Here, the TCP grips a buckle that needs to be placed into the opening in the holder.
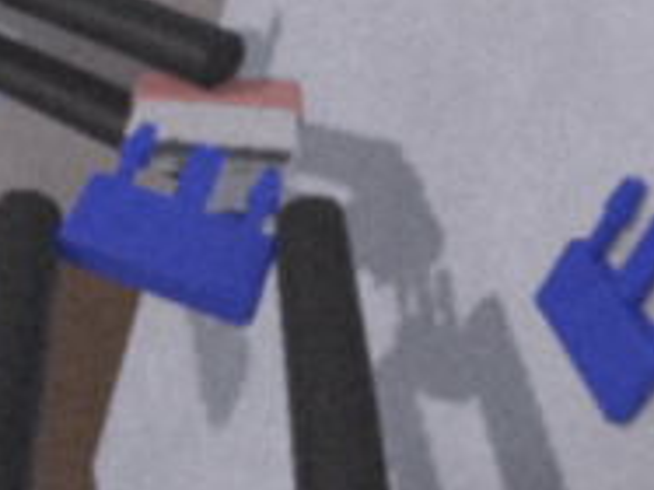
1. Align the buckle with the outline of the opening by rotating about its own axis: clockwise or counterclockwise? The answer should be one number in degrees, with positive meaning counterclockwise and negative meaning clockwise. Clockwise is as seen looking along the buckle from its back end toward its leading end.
13
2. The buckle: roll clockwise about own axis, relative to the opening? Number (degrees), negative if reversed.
13
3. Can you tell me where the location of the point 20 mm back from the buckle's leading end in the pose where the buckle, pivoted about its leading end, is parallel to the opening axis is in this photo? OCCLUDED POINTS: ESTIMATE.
[202, 199]
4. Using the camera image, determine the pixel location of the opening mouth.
[210, 157]
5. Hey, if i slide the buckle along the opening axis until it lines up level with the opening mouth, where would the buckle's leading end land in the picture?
[211, 143]
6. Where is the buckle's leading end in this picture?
[209, 154]
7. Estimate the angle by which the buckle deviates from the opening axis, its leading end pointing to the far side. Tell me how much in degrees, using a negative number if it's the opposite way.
-15
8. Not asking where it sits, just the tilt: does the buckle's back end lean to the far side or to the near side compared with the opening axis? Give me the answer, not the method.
Far side
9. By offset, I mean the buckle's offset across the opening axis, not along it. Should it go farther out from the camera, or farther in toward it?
Farther out from the camera, 3.3 mm.
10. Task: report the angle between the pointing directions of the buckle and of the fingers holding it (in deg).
17
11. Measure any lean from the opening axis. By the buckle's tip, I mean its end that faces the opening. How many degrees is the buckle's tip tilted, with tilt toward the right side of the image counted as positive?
9°
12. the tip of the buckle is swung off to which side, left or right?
right
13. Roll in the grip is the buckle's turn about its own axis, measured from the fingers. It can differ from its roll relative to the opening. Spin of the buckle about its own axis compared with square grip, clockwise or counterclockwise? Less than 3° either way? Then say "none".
Clockwise
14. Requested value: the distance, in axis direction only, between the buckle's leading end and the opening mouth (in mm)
5.4
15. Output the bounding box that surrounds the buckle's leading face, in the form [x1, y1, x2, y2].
[138, 119, 282, 188]
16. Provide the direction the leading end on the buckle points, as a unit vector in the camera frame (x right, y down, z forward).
[0.30, -0.61, 0.73]
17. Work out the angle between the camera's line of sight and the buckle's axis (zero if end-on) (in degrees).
41
